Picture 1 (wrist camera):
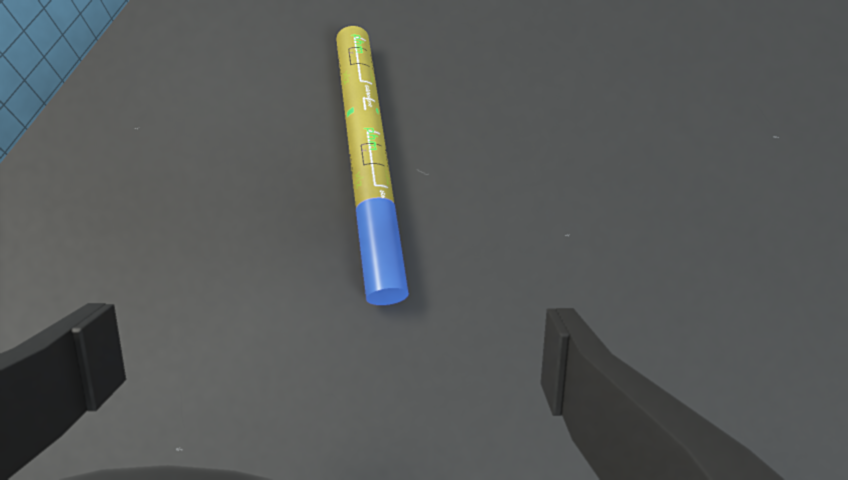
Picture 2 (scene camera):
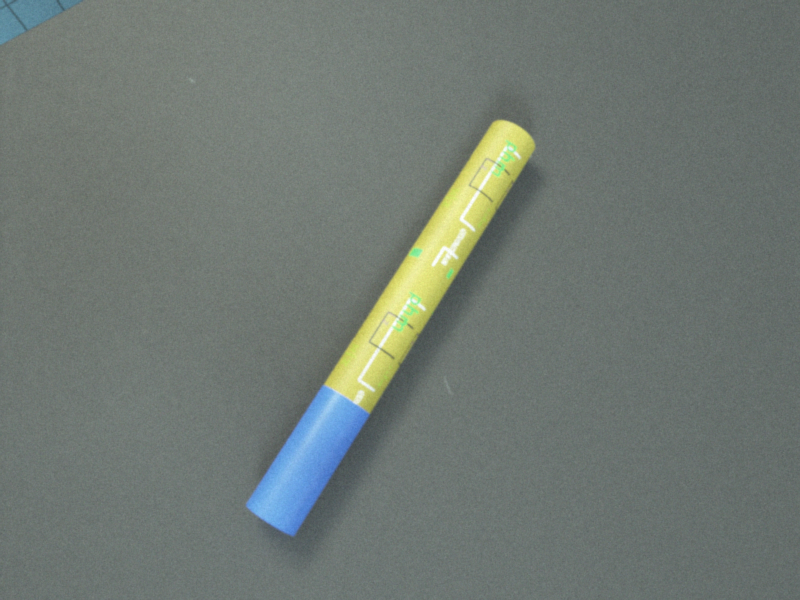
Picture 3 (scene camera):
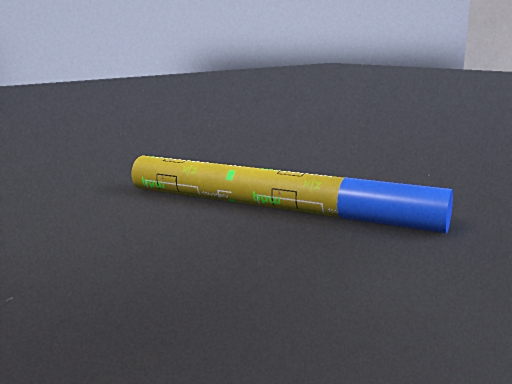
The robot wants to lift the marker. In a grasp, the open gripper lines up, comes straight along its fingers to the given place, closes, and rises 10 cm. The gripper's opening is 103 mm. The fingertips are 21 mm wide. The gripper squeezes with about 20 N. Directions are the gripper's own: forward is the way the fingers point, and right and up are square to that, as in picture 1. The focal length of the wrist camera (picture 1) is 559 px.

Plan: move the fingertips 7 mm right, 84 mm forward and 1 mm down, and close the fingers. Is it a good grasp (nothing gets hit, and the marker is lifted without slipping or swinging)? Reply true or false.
true

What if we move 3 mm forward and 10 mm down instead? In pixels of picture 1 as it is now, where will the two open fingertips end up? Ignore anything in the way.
(132, 373) and (537, 377)

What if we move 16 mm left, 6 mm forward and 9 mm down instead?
(78, 361) and (475, 365)

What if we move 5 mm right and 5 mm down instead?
(145, 359) and (563, 363)
